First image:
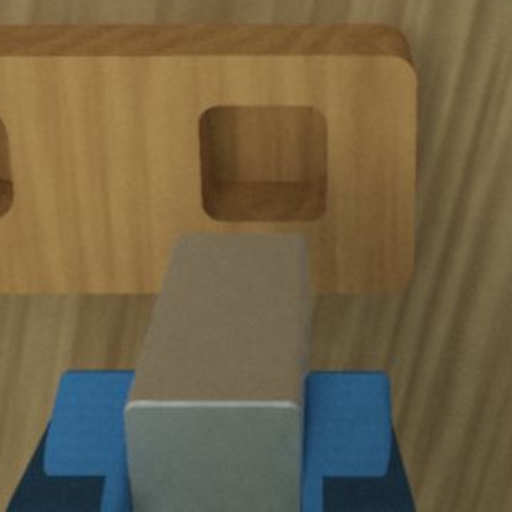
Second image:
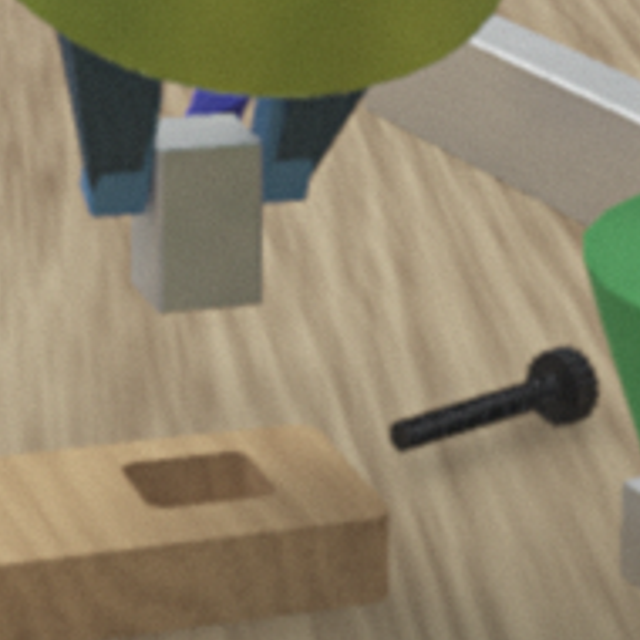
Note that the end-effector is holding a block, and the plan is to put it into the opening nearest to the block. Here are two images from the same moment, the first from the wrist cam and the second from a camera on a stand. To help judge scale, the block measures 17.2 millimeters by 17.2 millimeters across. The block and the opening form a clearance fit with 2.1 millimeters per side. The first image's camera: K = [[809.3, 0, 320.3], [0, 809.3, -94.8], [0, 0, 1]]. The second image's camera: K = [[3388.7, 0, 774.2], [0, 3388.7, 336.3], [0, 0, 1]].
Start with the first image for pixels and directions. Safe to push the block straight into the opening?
Yes. It's lined up and straight, so push it straight in.
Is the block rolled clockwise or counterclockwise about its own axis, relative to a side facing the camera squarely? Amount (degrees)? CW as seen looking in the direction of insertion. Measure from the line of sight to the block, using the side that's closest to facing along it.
Counterclockwise, 9 degrees
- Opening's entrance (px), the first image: (263, 164)
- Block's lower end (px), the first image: (243, 290)
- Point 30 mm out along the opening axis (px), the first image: (245, 283)
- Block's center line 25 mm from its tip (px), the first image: (217, 460)
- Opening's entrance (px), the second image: (198, 479)
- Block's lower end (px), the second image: (196, 293)
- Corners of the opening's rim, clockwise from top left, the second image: (116, 463), (243, 449), (281, 495), (150, 510)
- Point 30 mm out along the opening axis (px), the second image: (196, 304)
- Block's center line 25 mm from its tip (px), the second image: (195, 143)
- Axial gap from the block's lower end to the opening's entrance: 31.7 mm
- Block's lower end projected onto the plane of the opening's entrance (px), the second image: (197, 478)
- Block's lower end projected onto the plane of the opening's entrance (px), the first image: (263, 163)
